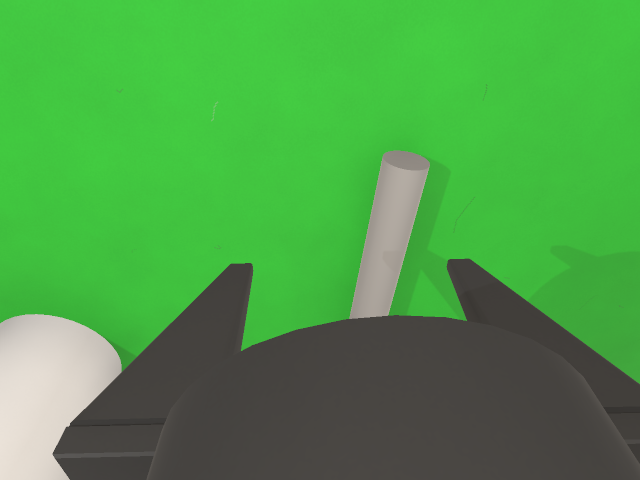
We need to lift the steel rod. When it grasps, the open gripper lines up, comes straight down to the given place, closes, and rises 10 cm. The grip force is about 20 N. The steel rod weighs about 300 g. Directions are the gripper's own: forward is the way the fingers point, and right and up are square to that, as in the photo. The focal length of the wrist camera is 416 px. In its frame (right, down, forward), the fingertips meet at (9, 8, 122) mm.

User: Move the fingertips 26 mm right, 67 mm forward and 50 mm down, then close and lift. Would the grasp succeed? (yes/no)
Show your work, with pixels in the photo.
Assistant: Open fingertips: (331, 261) and (446, 259)
Their height above the table: 10 mm
Way in: clear.
The fingers overlap it by 10 mm from their tips.
Width at the pads: 20 mm
Once gripped, the pads press on it about 10° from head-on.
Weight: about 300 g
Center of mass: (379, 270), 7 mm horizontally from the middle of where it's gripped
The pads can hold that.
Answer: yes

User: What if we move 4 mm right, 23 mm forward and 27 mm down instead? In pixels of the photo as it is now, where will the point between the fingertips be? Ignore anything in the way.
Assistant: (354, 283)

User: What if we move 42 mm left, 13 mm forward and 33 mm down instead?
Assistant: (228, 318)

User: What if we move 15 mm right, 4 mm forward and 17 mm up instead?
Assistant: (404, 205)

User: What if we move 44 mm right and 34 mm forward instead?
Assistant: (464, 204)

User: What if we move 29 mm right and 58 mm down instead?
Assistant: (422, 387)

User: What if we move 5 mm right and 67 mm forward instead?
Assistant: (350, 168)

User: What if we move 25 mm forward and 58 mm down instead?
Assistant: (341, 336)
